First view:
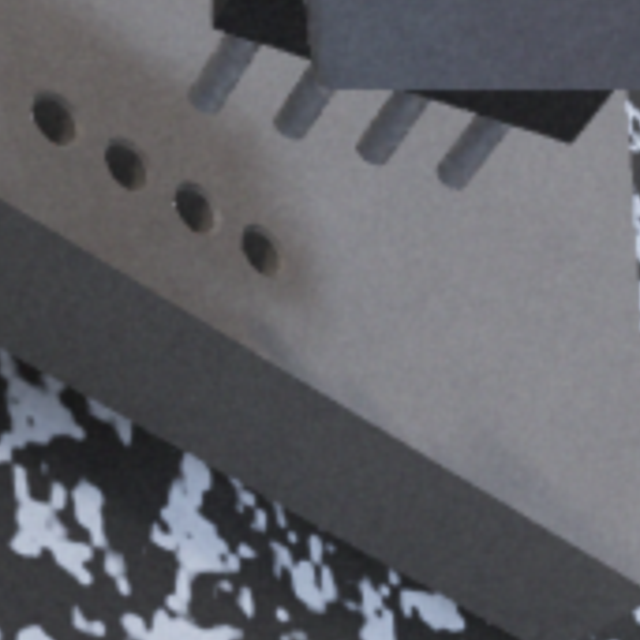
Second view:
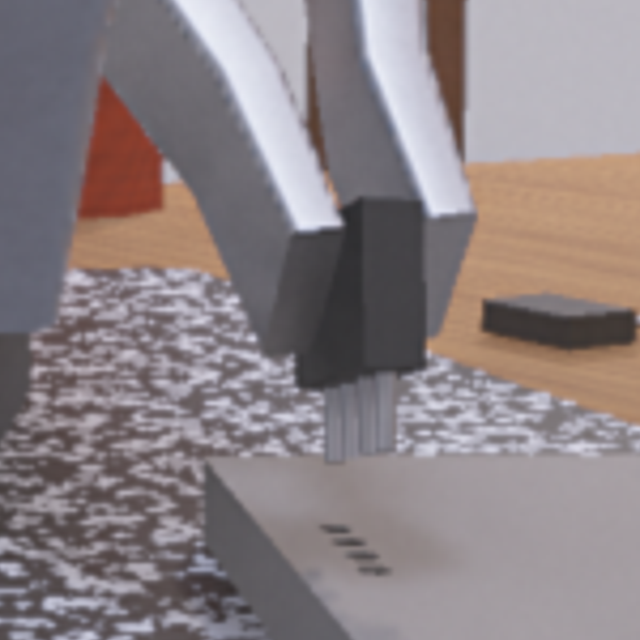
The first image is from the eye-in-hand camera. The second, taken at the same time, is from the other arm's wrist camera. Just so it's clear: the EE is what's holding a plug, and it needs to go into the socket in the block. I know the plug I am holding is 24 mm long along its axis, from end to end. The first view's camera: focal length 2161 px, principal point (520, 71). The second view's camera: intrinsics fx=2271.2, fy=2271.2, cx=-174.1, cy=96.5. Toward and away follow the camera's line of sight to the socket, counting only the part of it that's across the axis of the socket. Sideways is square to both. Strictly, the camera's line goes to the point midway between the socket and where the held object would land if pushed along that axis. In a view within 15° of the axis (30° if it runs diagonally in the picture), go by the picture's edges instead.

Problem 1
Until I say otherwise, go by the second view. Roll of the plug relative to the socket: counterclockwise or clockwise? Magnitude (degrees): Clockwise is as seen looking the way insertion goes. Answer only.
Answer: Counterclockwise, 5°
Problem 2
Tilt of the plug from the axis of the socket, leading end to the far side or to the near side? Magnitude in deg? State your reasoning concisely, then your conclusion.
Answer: If it were straight, the plug would be seen about 77° from end-on
It's seen about 95° from end-on
Its rear end leans 95 - 77 = 18° to the far side, so its leading end points to the near side
Answer: Near side, 18°
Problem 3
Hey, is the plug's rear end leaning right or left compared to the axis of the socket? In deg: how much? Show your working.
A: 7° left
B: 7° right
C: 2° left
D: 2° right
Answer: Leading end at (359, 456)
20 mm back along its center line: (356, 254)
If it were straight, that would be at (363, 253)
The difference has a component of 6.7 px left
At about 10.45 px/mm, that's 6.7 / 10.45 = 0.6 mm
Its rear end leans asin(0.6 / 20) = 2° that way, so its leading end points right
Answer: C
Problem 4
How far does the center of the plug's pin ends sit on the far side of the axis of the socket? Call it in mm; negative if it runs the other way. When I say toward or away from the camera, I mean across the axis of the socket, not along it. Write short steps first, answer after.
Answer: The second view: leading end at (359, 456), socket at (354, 548)
The first view: leading end at (331, 139), socket at (164, 187)
Let g be the gap along the axis, d the offset away from the second view's camera, and s the offset to the right in the second view
s ≈ 0.4 mm
In the second view it looks 8.9 mm out along the axis: 0.97 g + 0.25 d = 8.9
In the first view it looks 3.3 mm across the axis (down is positive): -0.95 d - 0.3 s = 3.3
Solving: g = 10.1 mm, d = -3.6 mm
Answer: -3.6
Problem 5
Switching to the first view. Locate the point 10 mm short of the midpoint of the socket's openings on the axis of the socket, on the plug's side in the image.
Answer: (283, 100)
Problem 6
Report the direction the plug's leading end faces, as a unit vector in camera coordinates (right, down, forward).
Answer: [-0.50, 0.66, 0.57]
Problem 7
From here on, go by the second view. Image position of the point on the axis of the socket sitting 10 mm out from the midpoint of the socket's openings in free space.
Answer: (356, 449)
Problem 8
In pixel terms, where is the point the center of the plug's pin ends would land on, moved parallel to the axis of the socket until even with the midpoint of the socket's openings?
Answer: (358, 558)
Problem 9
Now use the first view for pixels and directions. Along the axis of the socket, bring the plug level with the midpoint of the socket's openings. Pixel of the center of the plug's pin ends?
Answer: (210, 224)
